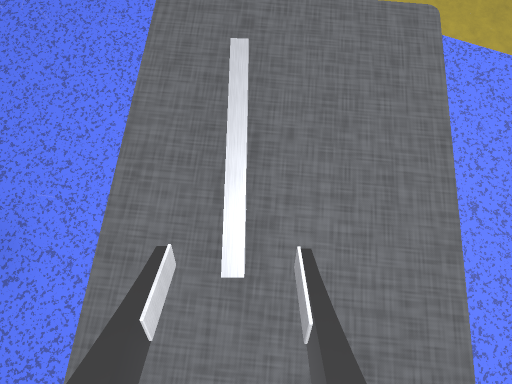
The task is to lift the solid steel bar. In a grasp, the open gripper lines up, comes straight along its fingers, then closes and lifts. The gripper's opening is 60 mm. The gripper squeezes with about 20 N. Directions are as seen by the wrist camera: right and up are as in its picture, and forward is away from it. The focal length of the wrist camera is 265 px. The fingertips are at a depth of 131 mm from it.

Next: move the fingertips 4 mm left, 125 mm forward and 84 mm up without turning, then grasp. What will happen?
It's held firmly, and lifts cleanly.

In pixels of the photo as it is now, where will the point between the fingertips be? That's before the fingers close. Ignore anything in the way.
[240, 137]
